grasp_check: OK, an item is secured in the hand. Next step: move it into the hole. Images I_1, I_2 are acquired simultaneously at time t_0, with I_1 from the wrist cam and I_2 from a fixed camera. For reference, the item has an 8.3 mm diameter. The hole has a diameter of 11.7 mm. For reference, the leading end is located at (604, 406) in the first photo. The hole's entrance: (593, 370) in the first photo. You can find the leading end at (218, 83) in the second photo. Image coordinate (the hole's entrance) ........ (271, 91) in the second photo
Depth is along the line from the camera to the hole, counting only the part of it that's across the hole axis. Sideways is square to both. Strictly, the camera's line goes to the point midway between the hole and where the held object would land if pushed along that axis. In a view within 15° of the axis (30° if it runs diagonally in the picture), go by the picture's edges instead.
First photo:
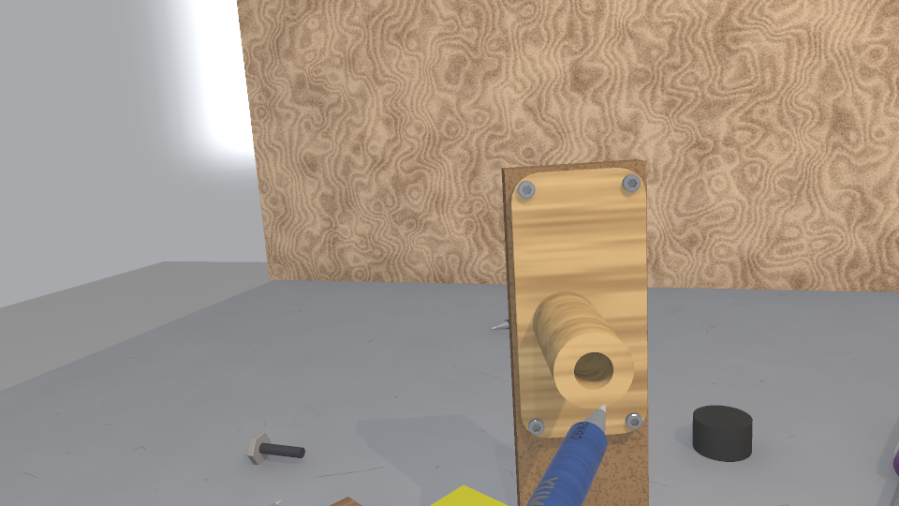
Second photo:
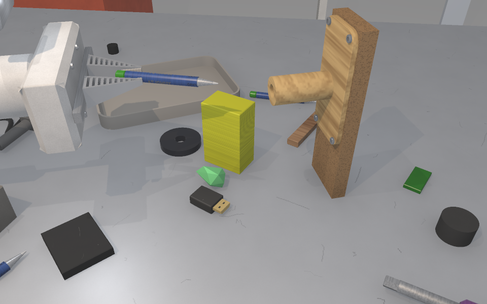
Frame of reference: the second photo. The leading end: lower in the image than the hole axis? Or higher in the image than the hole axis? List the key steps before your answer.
Leading end at (218, 83), hole at (271, 91)
Gap along the axis ≈ 42.6 mm
Pushed straight in, it lands at (269, 78)
Its miss has a component of 13.2 px up in the image
Scale that way ≈ 1.24 px/mm
Offset = 13.2 / 1.24 = 10.6 mm
Answer: Higher
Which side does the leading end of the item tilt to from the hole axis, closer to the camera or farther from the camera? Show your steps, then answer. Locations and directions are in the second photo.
If it were straight, the item would be seen about 81° from end-on
It's seen about 104° from end-on
Its back end leans 104 - 81 = 23° farther from the camera, so its leading end points closer to the camera
Answer: Closer
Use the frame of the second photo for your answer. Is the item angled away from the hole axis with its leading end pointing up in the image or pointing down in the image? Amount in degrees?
Down, 11°
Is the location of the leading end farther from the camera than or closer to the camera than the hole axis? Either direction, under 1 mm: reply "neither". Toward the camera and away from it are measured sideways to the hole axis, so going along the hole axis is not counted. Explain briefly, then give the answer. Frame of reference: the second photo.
The second photo: leading end at (218, 83), hole at (271, 91)
The first photo: leading end at (604, 406), hole at (593, 370)
Let g be the gap along the axis, d the offset away from the second photo's camera, and s the offset downward in the second photo
s ≈ -10.6 mm
In the second photo it looks 41.5 mm out along the axis: 0.96 g + 0.27 d = 41.5
In the first photo it looks -2.1 mm across the axis (right is positive): -1.0 d + 0.02 s = -2.1
Solving: g = 42.7 mm, d = 1.9 mm
Answer: Farther
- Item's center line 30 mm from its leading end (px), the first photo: (570, 474)
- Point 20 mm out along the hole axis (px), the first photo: (610, 398)
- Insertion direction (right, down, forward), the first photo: [0.00, -0.19, 0.98]
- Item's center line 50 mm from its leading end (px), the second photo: (158, 78)
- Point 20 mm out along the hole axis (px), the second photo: (247, 93)
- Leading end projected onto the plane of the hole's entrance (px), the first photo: (569, 345)
